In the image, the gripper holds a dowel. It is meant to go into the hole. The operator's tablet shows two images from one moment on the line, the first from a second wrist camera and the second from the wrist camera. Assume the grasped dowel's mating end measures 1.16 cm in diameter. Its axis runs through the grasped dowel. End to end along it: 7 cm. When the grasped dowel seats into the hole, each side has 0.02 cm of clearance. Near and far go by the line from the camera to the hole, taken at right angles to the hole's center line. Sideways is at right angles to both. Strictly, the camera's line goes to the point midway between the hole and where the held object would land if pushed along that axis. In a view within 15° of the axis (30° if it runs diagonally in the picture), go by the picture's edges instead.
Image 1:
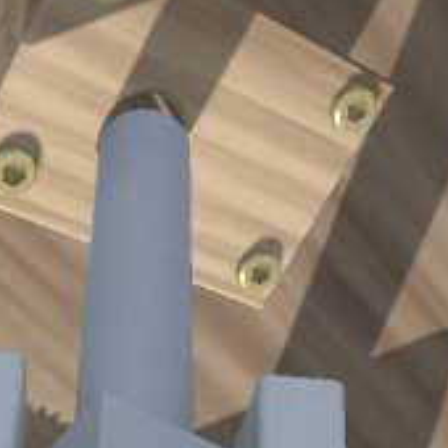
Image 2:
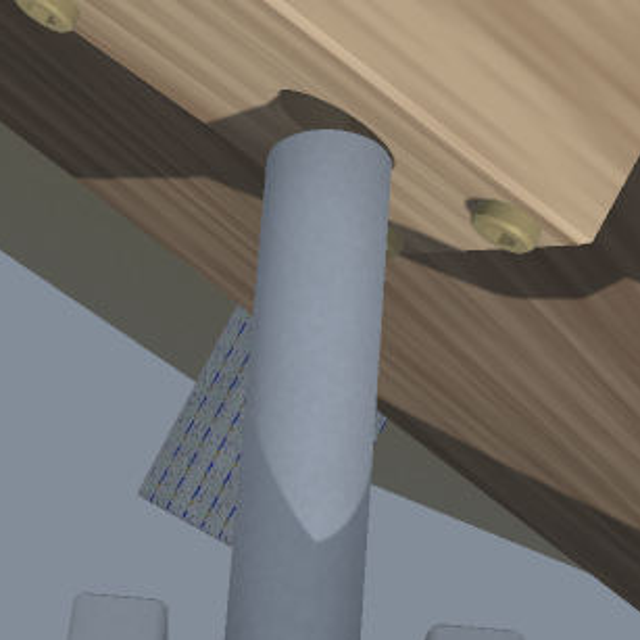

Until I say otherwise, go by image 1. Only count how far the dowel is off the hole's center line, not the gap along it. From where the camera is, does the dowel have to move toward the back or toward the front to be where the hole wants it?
back
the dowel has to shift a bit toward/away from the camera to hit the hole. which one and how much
away, 1 mm
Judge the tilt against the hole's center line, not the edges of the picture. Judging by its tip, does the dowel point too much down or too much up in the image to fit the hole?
up
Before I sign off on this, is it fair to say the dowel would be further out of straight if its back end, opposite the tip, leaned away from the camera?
No
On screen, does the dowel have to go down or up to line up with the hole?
Up
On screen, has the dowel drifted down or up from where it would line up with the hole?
Down
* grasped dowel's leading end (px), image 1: [144, 149]
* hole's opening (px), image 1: [145, 140]
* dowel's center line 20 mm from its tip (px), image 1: [140, 246]
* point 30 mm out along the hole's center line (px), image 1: [255, 231]
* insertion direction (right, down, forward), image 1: [-0.33, -0.49, 0.81]
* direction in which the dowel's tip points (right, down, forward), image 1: [0.08, -0.69, 0.72]
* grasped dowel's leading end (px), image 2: [328, 166]
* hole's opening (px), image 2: [330, 132]
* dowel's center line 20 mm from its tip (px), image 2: [313, 366]
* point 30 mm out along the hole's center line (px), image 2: [178, 418]
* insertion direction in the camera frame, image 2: [0.47, -0.88, -0.05]
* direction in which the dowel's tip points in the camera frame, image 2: [0.09, -0.97, 0.21]
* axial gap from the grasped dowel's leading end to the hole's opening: 3 mm
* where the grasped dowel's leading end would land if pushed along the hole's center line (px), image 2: [343, 139]
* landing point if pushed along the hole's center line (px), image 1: [135, 142]
